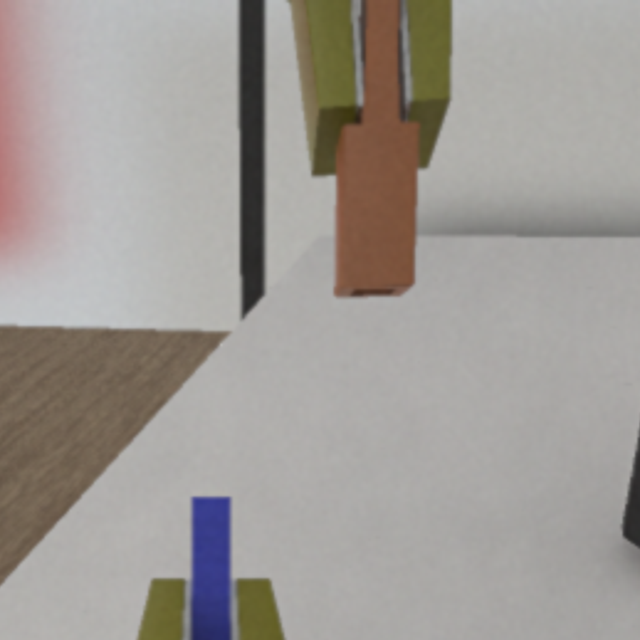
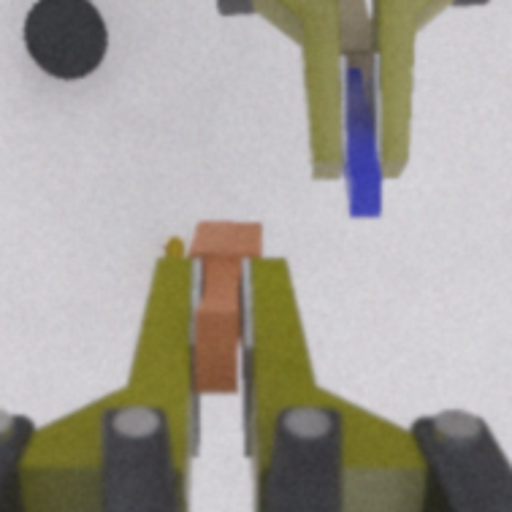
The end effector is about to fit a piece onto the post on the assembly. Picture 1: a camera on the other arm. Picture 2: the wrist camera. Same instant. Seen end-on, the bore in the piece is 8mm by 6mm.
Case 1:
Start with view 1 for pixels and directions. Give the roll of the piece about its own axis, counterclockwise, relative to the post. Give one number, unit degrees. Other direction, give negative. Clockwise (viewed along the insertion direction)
-2
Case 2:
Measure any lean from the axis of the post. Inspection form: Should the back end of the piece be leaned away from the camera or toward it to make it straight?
The back end should be leaned 16° away from the camera.
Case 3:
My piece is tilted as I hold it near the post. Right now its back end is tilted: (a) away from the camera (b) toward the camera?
b
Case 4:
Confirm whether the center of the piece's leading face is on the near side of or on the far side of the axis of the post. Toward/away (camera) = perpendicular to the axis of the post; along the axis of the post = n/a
Near side
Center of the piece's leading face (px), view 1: (372, 292)
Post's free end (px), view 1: (211, 501)
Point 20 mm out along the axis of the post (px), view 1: (211, 369)
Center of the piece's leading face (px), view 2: (229, 259)
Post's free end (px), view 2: (366, 198)
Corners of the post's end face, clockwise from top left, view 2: (350, 179), (382, 178), (381, 217), (349, 218)
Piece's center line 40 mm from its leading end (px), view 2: (218, 339)
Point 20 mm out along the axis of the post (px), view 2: (374, 253)
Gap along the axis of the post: 29.6 mm
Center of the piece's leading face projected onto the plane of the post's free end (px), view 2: (234, 177)
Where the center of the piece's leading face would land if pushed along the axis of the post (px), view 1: (374, 494)
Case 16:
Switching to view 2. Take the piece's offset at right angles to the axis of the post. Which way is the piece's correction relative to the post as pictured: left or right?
Right
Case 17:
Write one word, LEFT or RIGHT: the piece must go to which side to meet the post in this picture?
RIGHT
